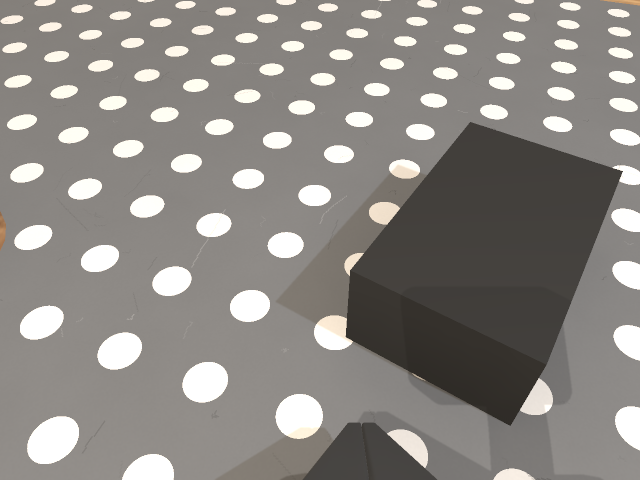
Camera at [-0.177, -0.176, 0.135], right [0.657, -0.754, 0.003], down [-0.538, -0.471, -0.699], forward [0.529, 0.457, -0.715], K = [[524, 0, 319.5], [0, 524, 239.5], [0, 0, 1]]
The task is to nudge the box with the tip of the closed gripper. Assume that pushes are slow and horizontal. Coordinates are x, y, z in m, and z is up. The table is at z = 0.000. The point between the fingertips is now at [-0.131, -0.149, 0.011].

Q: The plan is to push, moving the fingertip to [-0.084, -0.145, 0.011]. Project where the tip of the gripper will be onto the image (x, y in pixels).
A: [447, 315]

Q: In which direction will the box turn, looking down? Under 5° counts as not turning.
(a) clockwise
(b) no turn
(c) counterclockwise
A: b
